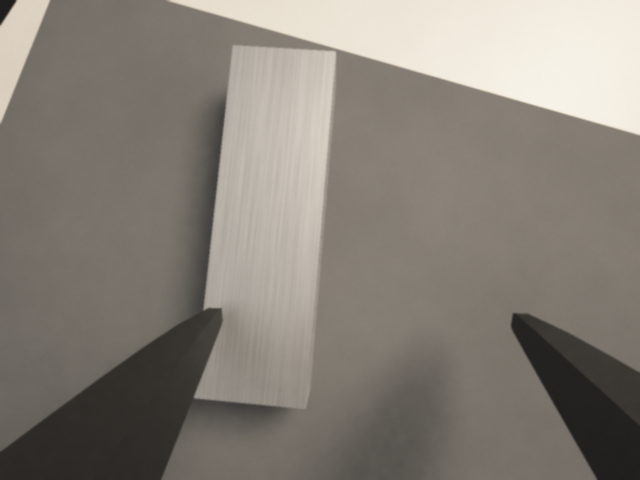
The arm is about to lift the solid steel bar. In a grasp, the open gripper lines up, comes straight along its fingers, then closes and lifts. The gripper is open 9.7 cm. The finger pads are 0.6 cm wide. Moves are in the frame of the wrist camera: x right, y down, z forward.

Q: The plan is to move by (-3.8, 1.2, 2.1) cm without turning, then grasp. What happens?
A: It swings in the fingers, since they grip too far from its center of mass.
